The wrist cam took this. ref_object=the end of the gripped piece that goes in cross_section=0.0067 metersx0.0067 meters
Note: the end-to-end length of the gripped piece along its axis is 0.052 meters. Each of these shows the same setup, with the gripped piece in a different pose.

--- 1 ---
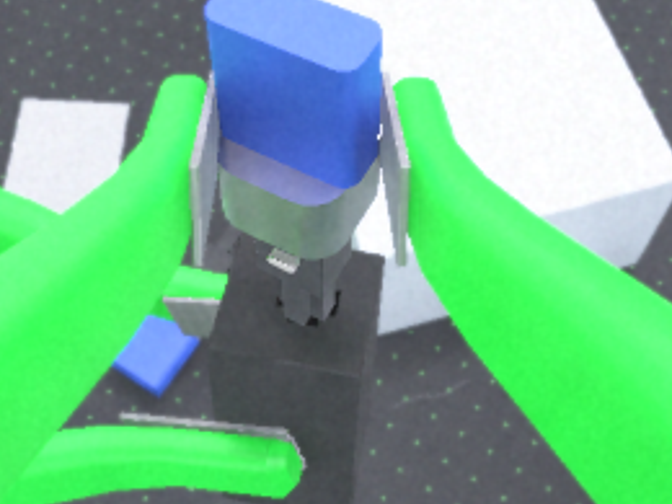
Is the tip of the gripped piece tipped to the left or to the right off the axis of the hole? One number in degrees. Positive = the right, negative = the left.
1.9
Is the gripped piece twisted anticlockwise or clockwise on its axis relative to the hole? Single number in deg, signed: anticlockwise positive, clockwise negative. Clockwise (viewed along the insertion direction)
-17.9
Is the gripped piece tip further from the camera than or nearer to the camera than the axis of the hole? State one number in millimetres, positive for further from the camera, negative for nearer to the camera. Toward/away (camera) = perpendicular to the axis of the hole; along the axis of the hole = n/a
-1.4
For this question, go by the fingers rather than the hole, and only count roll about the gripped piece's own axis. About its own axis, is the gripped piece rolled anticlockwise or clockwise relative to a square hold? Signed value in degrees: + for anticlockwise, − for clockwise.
-29.8
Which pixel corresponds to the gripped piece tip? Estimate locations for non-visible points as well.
[306, 302]

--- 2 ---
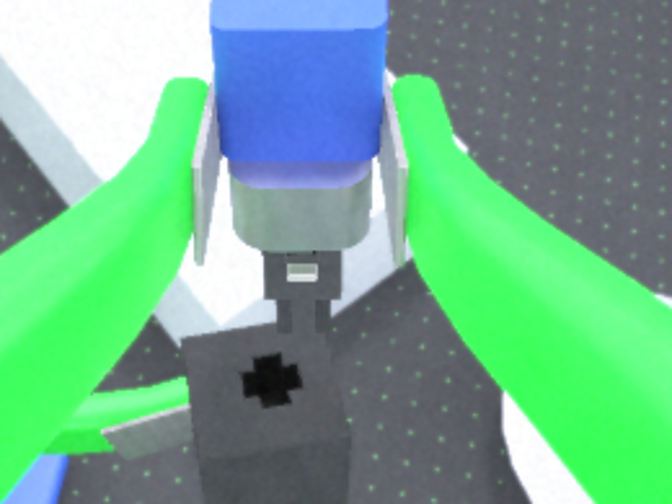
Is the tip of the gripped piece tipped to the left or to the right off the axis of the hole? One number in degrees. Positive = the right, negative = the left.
0.5
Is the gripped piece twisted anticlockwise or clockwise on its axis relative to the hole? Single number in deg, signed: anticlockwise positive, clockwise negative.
-11.4
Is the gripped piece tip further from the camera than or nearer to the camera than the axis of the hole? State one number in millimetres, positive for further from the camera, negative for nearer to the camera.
1.2
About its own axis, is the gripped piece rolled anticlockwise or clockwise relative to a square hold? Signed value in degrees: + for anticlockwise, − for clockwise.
0.0
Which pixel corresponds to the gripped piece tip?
[303, 324]

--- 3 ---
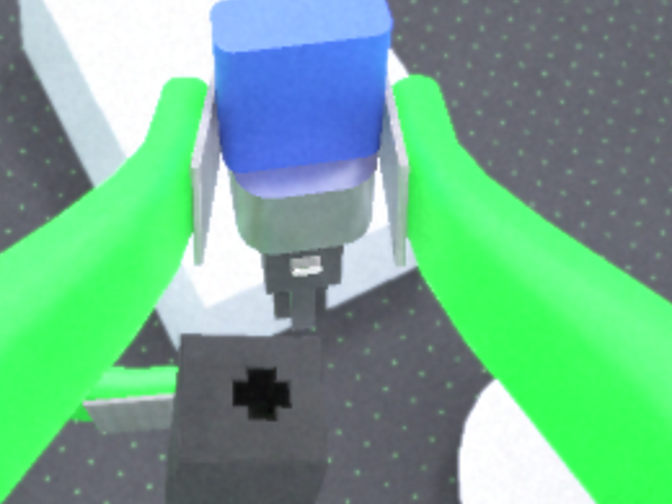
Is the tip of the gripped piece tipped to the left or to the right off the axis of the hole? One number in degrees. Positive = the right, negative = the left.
7.2
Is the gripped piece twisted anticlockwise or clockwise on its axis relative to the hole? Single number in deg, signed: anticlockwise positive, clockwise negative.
6.9
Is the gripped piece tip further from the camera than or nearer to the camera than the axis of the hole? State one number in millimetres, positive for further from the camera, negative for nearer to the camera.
4.7
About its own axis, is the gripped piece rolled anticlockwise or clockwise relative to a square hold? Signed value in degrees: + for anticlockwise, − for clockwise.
9.8
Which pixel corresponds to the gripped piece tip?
[299, 307]

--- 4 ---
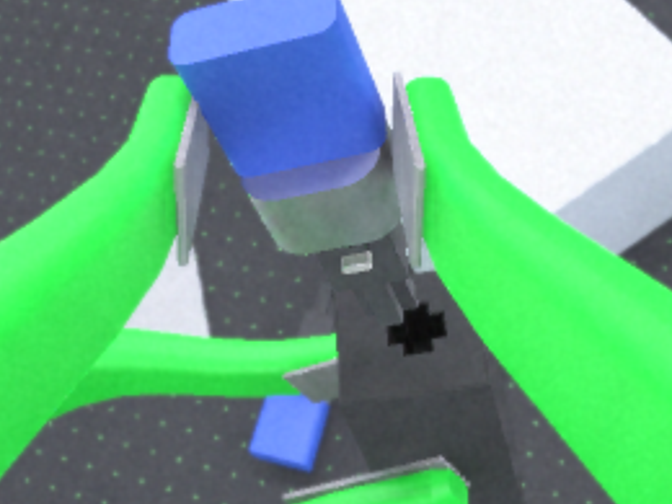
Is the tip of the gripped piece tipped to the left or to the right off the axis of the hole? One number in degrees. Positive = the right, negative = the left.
3.8
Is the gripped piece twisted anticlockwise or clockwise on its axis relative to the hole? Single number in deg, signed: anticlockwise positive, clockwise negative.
-1.6
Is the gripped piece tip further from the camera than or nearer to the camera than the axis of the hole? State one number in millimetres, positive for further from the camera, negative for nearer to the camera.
-2.5
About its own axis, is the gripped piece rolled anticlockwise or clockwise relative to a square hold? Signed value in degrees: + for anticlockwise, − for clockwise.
-0.1
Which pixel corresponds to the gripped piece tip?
[391, 303]
